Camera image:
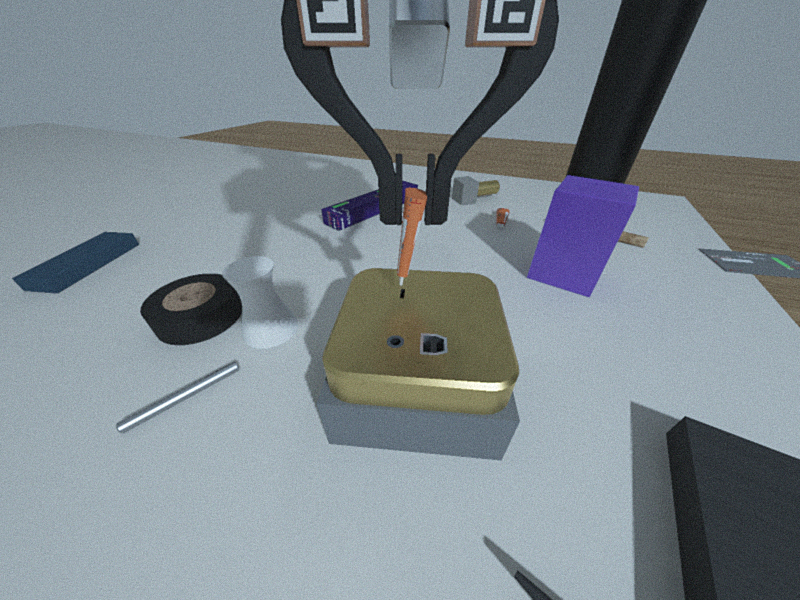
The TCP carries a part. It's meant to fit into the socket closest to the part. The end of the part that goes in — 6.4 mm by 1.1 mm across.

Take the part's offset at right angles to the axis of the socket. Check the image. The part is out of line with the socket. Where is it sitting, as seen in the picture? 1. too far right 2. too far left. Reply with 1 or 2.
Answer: 2

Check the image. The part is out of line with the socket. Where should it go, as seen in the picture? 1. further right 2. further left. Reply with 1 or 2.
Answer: 1

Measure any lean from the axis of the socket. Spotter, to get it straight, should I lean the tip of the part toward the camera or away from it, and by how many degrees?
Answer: Away from the camera, 2°

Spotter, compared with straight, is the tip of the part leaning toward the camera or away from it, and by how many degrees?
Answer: Toward the camera, 2°

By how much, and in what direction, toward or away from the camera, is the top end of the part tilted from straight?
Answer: 2° away from the camera

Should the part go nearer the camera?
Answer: Yes

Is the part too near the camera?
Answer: No

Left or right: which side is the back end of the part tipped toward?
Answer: Right
